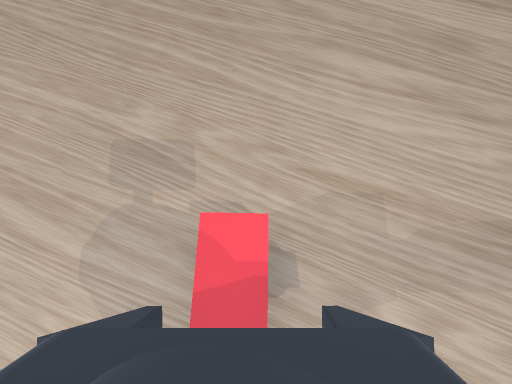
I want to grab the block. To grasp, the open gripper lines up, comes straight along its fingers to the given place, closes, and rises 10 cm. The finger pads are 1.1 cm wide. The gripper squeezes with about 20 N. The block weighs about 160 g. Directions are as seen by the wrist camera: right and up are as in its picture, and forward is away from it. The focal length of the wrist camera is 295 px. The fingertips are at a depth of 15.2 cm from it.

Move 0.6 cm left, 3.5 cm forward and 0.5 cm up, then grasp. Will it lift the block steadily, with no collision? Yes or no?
Yes

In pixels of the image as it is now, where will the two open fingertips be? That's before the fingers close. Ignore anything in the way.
[170, 285] and [299, 285]

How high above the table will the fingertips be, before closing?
3.1 cm

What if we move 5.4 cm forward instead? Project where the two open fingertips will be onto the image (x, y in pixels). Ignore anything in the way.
[187, 283] and [304, 283]

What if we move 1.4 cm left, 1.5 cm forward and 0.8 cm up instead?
[146, 291] and [291, 291]

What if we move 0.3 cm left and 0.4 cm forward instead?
[159, 313] and [314, 313]

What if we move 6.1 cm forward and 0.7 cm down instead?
[189, 290] and [302, 290]

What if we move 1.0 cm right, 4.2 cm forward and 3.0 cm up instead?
[198, 243] and [323, 243]

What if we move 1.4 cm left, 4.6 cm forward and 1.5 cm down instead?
[163, 310] and [285, 310]
